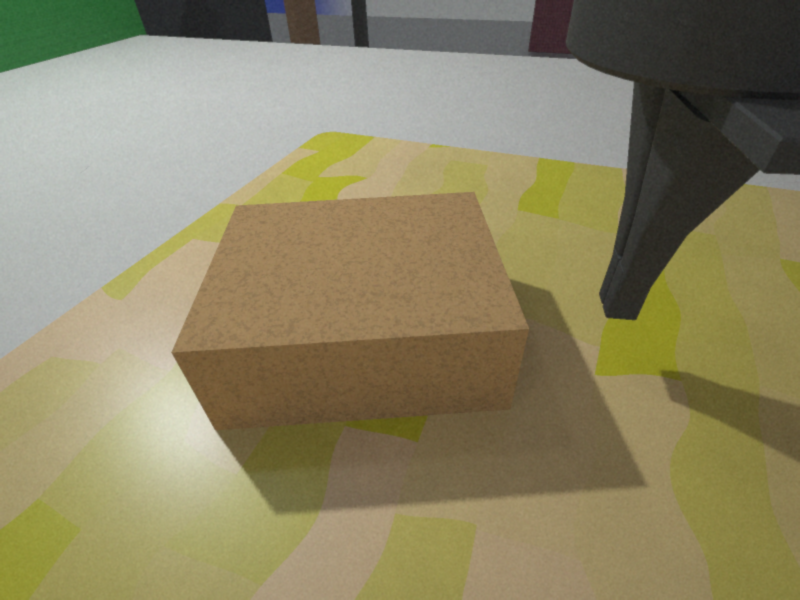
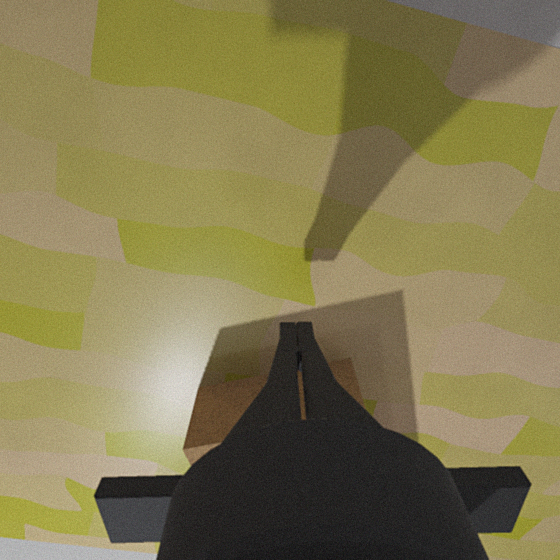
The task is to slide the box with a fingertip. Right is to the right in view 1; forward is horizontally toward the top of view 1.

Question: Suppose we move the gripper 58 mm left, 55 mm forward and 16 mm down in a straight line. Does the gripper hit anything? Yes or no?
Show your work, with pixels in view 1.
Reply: Path of the gripper's tip: (616, 306) to (446, 258)
Height above the table: 26 mm to 10 mm
After 52 mm, a finger hits the box at (491, 234).
Answer: Yes
